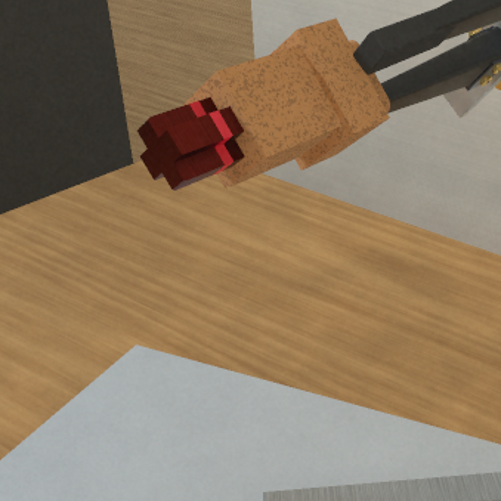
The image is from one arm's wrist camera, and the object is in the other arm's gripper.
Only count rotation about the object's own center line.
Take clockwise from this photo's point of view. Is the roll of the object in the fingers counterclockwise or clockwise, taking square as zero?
clockwise
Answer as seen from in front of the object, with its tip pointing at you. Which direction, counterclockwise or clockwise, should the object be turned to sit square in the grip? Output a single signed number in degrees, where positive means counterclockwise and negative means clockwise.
10
